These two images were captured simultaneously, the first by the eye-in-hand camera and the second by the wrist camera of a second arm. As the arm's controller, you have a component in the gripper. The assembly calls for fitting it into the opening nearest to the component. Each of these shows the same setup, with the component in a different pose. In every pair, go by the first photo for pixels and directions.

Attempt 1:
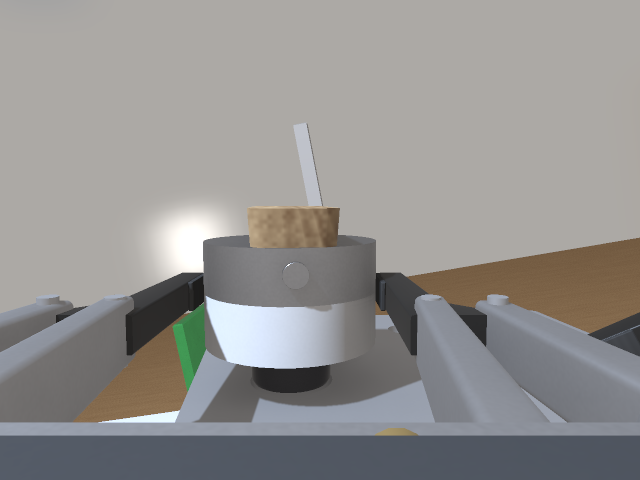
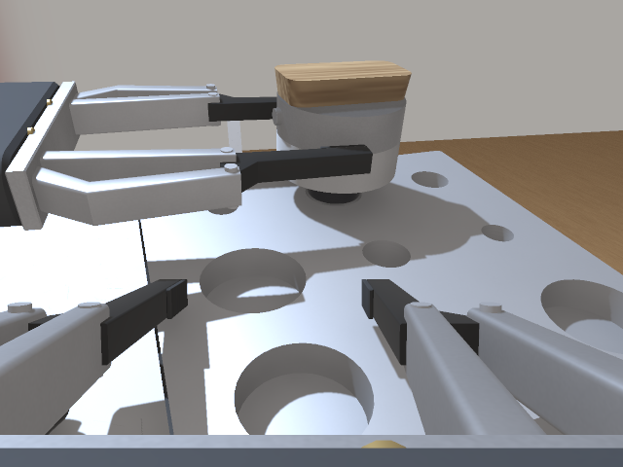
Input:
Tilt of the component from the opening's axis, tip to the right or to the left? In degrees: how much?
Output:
0°
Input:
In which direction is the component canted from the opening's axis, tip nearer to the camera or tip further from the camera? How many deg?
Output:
0°
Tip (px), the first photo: (291, 377)
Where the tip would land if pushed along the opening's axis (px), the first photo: (291, 378)
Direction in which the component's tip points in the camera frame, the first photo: [0.00, 1.00, 0.08]

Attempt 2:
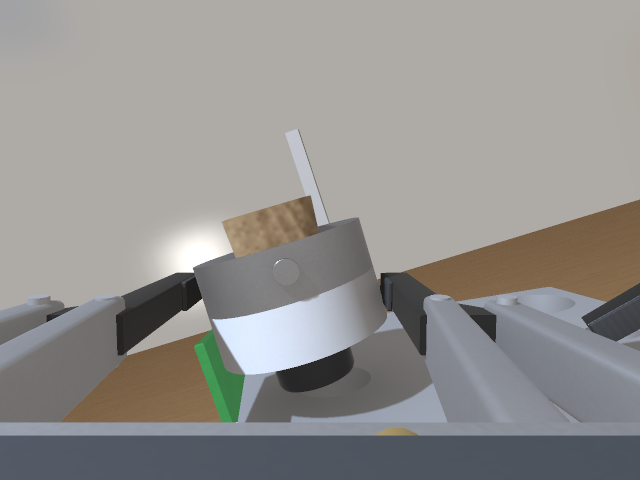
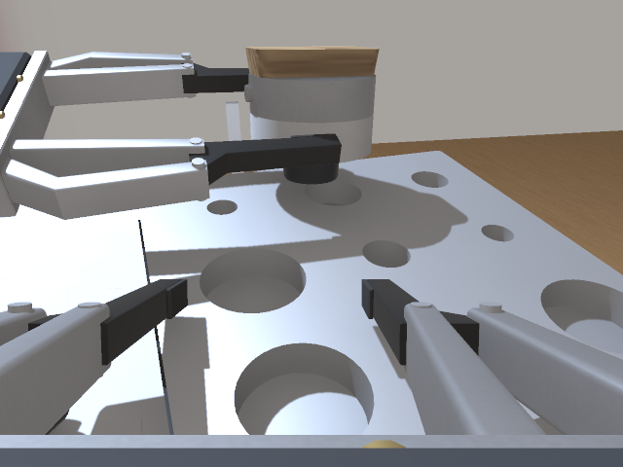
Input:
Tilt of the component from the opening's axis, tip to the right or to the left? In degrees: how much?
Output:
9° right
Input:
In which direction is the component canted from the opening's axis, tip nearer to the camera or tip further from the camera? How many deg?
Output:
1° nearer
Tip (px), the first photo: (317, 374)
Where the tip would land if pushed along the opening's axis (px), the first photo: (320, 394)
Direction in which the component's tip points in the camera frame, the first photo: [0.29, 0.96, 0.07]

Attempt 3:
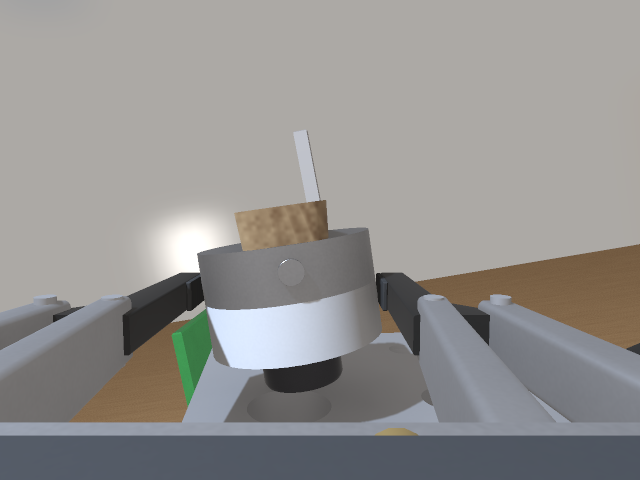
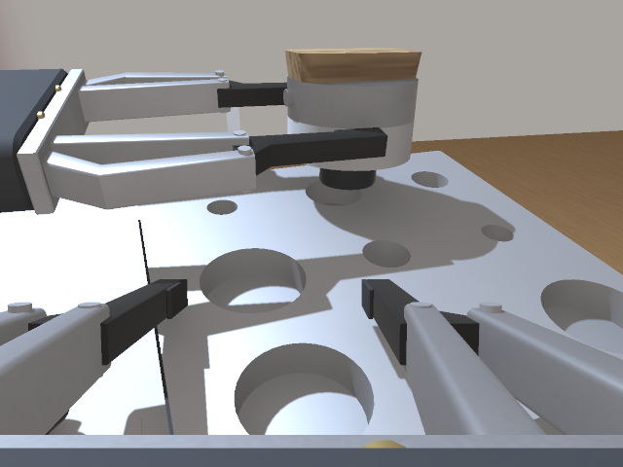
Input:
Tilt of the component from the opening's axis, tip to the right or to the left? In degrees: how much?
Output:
8° right
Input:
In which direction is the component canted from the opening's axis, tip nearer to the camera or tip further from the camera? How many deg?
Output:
1° nearer
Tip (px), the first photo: (304, 377)
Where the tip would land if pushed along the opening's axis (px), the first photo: (304, 400)
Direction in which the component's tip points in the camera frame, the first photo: [0.14, 0.99, 0.07]

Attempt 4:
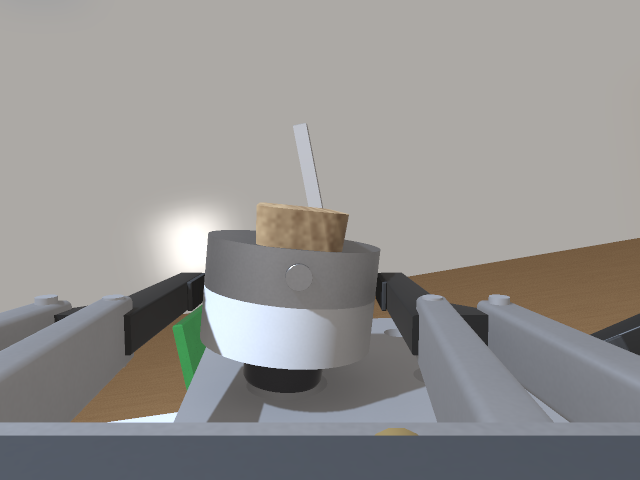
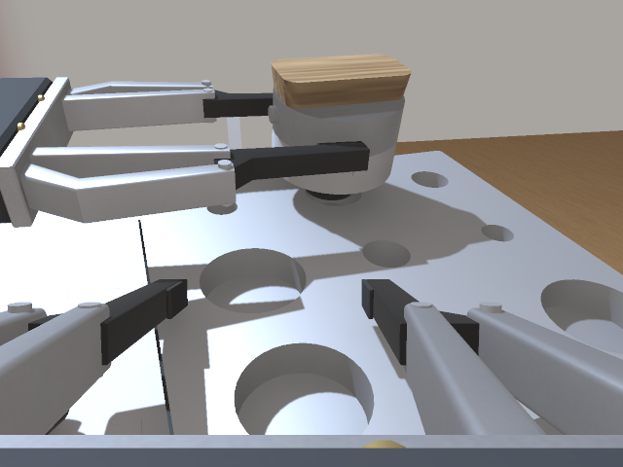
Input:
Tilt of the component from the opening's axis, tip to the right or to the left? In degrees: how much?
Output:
6° left
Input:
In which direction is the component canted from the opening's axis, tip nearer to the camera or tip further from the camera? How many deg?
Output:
1° further
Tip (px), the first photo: (282, 377)
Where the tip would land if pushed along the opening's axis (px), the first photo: (282, 385)
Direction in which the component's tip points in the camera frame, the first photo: [-0.10, 0.99, 0.08]

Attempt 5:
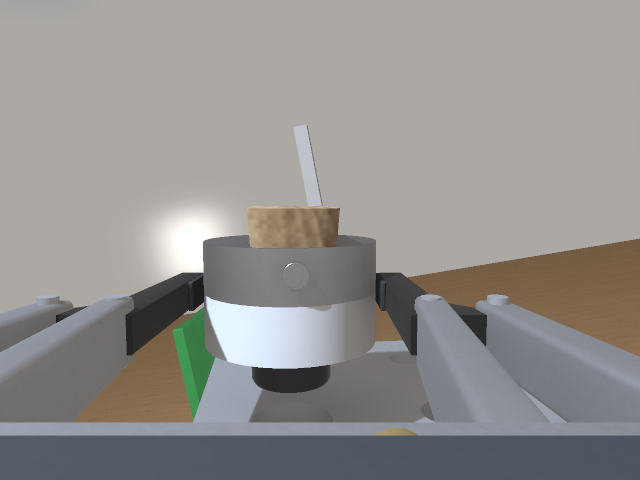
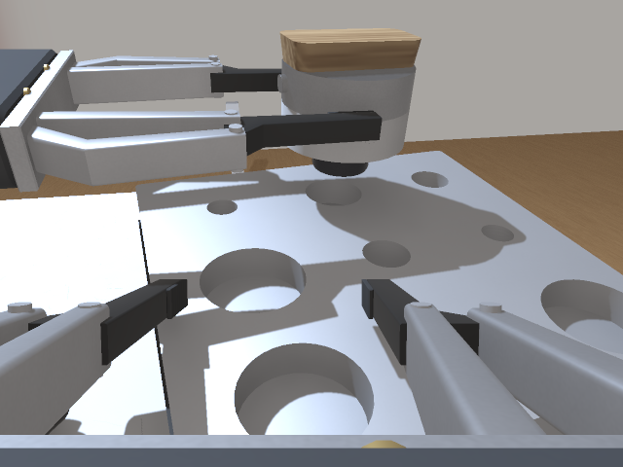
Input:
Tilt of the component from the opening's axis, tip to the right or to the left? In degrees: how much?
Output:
0°
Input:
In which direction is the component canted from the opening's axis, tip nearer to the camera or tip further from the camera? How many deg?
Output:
0°
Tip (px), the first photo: (291, 377)
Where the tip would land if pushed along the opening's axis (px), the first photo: (291, 417)
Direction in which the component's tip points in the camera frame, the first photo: [0.00, 1.00, 0.08]
